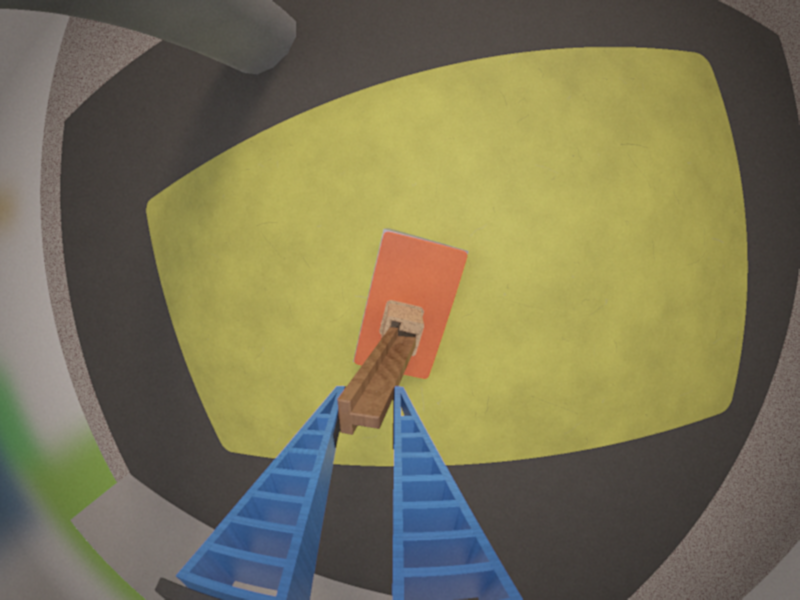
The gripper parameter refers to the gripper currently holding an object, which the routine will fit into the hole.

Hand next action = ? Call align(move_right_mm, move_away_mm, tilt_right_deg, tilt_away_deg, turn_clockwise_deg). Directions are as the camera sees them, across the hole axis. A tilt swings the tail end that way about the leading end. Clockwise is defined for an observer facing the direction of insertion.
align(-0.4, -2.0, 12, 4, 14)
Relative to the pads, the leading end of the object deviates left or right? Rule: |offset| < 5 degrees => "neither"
right
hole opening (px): [401, 336]
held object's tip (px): [402, 340]
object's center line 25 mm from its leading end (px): [395, 354]
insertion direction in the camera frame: [0.00, -0.32, 0.95]
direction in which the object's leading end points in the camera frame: [0.21, -0.25, 0.94]
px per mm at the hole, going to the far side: 1.2
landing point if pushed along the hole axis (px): [402, 339]
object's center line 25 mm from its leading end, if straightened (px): [403, 357]
